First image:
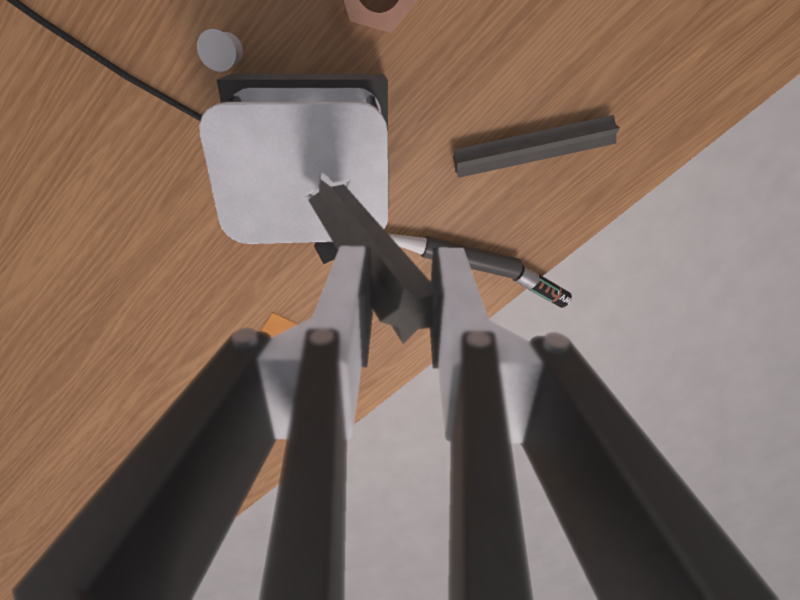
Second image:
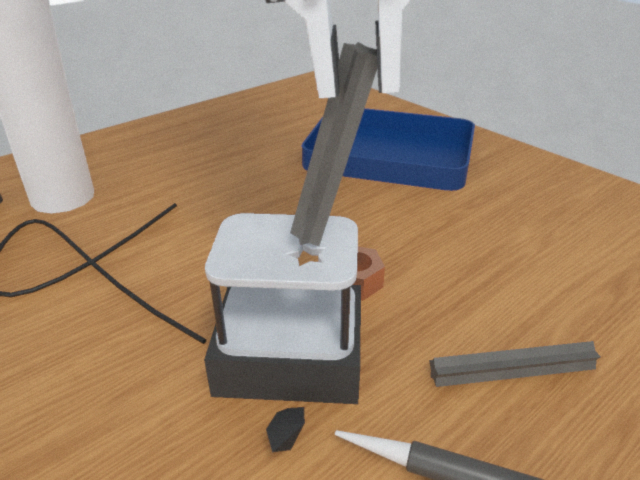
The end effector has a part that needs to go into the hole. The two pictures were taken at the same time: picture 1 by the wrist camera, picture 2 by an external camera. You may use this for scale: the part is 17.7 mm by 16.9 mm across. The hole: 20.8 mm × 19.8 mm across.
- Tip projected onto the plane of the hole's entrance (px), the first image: (329,190)
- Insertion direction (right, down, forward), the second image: [0.00, 0.82, 0.57]
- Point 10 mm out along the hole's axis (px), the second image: (306,239)
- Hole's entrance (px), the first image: (330,195)
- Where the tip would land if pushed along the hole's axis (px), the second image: (306,251)
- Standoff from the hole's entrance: 10 mm
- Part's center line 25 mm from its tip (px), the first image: (341,216)

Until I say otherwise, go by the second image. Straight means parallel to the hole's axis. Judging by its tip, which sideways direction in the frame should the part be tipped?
Right

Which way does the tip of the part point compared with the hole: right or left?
Left
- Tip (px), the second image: (306,237)
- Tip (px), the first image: (328,197)

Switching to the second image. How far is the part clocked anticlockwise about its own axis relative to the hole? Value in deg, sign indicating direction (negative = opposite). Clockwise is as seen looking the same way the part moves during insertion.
0

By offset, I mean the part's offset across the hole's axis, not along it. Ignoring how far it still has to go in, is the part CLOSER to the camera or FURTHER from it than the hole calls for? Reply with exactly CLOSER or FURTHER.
FURTHER

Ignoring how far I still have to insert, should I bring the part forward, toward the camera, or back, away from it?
I should bring it forward.
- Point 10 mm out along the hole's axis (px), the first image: (329,202)

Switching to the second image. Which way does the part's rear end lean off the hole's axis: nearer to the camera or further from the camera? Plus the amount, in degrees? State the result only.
1° nearer

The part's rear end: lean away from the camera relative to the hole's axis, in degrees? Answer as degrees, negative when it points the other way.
-1
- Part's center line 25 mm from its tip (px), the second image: (318,198)
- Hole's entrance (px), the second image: (307,254)
